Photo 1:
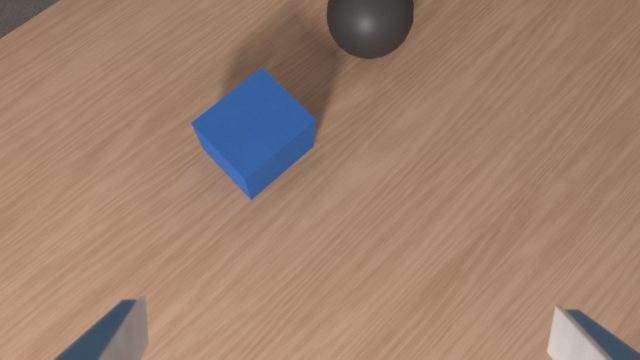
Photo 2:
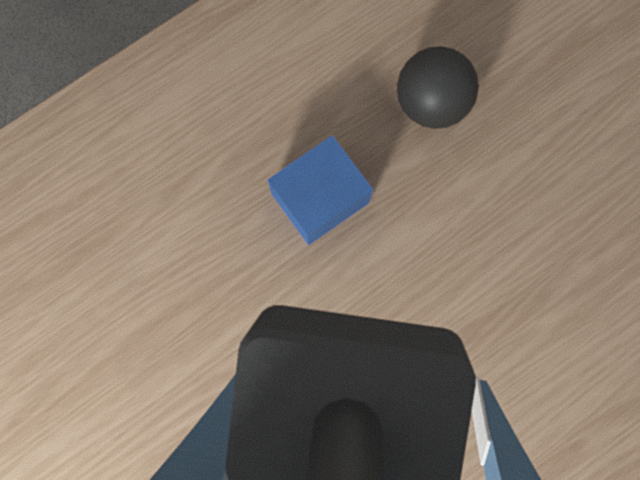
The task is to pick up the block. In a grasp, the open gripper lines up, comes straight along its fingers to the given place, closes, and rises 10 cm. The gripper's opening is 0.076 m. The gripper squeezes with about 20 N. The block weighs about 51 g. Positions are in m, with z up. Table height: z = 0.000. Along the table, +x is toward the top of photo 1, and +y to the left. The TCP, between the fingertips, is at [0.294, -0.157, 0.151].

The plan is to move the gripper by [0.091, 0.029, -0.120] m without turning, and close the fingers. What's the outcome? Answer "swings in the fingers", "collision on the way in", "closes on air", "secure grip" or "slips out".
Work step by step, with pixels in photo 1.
Open fingertips: [181, 136] and [341, 141]
Their height above the table: 0.031 m
Way in: clear.
The fingers overlap it by 0.006 m from their tips.
They meet a corner or a slope.
That's too steep for friction to hold.
Answer: slips out

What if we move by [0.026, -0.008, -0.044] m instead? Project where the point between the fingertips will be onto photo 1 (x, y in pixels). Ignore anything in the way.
[363, 239]

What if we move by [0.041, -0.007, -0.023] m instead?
[366, 164]
